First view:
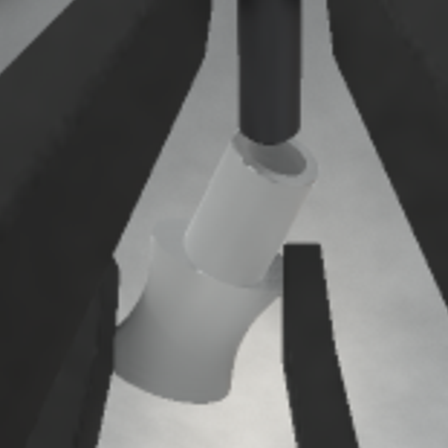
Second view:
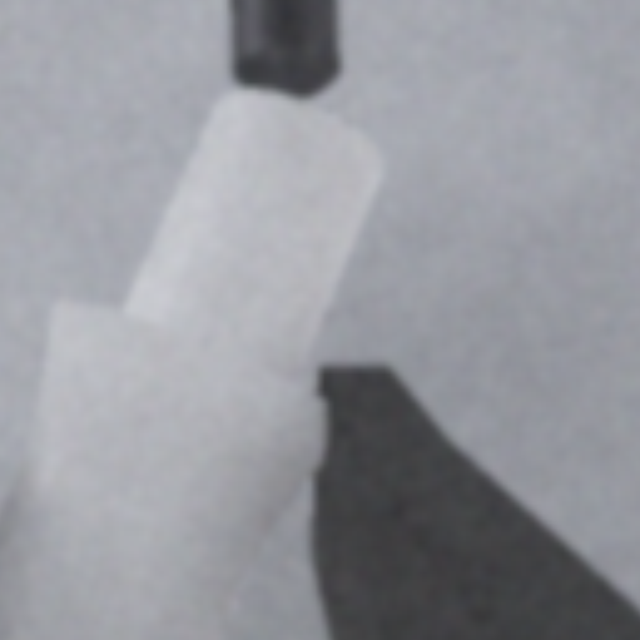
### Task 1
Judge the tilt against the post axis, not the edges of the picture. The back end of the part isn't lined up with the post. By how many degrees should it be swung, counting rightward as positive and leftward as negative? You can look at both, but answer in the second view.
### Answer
+23°
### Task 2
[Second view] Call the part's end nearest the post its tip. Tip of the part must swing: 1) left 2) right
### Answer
1
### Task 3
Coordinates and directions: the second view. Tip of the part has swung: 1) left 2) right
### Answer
2
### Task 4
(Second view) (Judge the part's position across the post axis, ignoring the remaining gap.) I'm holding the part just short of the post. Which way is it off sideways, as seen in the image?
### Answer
Right.
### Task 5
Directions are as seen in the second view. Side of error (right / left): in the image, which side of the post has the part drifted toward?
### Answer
Right
